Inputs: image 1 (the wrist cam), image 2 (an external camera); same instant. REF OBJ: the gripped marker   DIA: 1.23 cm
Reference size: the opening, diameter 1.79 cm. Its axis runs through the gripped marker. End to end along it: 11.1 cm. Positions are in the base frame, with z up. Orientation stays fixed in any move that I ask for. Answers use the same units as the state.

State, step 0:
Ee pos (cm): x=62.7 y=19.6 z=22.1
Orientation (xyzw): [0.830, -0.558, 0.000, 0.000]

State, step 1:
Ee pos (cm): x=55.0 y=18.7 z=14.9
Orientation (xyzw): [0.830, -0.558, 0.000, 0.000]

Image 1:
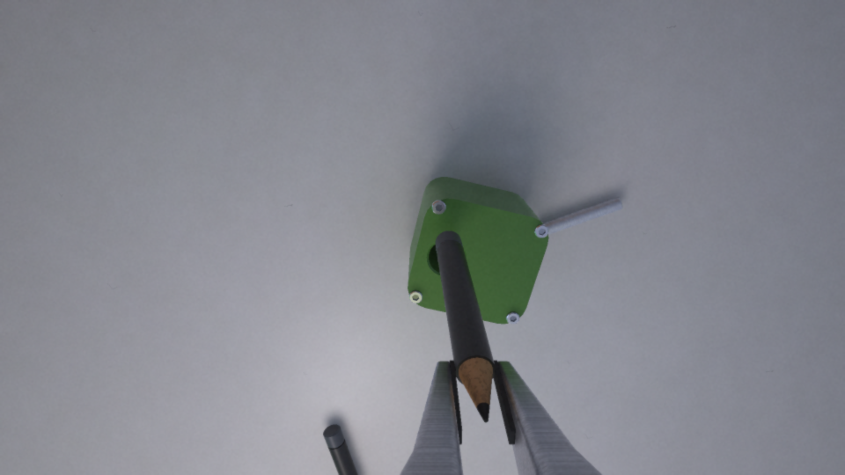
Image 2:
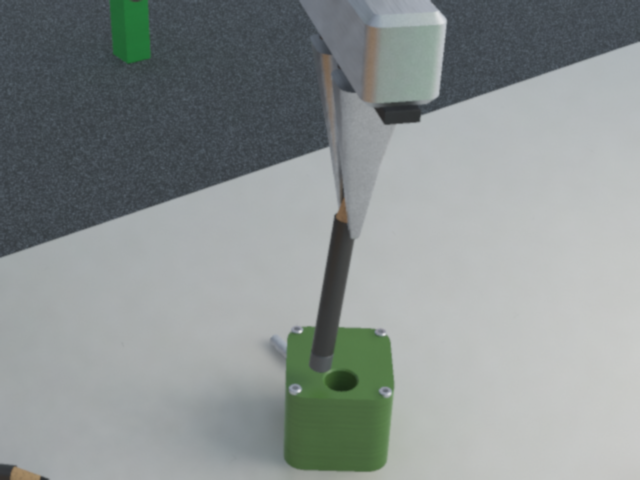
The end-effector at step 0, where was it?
x=62.7 y=19.6 z=22.1
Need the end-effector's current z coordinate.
14.9 cm
